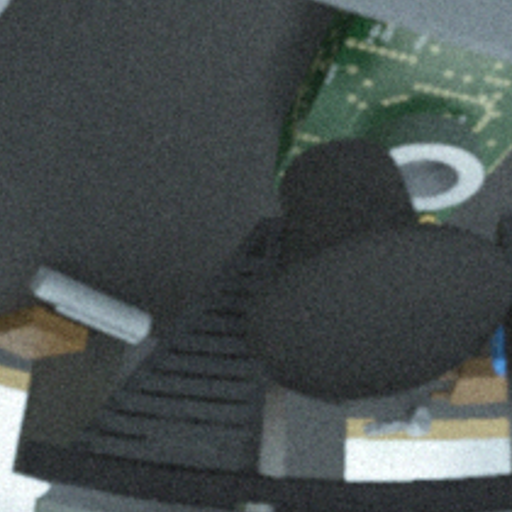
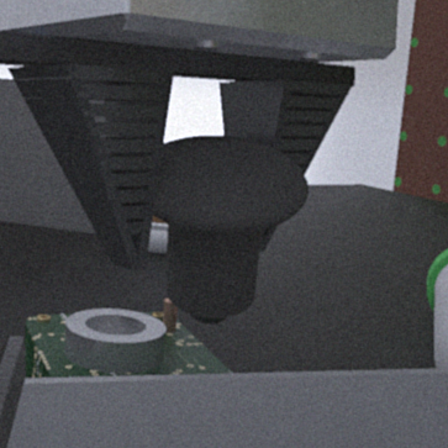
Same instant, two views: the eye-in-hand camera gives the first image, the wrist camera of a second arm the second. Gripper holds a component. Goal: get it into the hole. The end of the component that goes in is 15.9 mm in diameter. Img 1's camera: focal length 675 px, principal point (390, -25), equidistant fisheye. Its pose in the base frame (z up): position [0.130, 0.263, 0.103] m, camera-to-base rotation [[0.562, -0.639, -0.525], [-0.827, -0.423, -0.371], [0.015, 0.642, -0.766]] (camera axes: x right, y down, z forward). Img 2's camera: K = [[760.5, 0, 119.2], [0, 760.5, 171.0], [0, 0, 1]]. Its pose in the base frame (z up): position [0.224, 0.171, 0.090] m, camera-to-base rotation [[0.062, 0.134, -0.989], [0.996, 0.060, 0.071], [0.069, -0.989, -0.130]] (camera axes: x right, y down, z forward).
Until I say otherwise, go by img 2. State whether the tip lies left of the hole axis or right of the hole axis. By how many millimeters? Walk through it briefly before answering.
Tip at (208, 312), hole at (115, 324)
Gap along the axis ≈ 5.3 mm
Pushed straight in, it lands at (206, 332)
Its miss has a component of 91.3 px right
Scale that way ≈ 3.83 px/mm
Offset = 91.3 / 3.83 = 23.8 mm
=> 23.8 mm right
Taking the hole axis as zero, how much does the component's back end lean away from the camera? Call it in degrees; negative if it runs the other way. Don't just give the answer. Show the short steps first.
If it were straight, the component would be seen about 73° from end-on
It's seen about 53° from end-on
Its back end leans 73 - 53 = 20° towards the camera, so its tip points away from the camera
=> -20
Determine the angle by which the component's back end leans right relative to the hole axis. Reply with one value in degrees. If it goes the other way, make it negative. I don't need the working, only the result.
-2
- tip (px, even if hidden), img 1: (332, 161)
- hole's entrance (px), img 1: (422, 179)
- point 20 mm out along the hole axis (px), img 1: (426, 262)
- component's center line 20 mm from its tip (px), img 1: (355, 236)
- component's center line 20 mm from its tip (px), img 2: (212, 247)
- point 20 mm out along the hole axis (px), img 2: (121, 250)
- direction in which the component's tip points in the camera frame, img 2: [0.00, 0.89, 0.45]
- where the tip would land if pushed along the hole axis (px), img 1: (333, 138)
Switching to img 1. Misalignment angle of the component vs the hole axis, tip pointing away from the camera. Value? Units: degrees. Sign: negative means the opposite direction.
+13
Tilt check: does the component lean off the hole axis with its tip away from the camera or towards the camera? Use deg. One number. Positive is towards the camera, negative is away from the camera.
-13
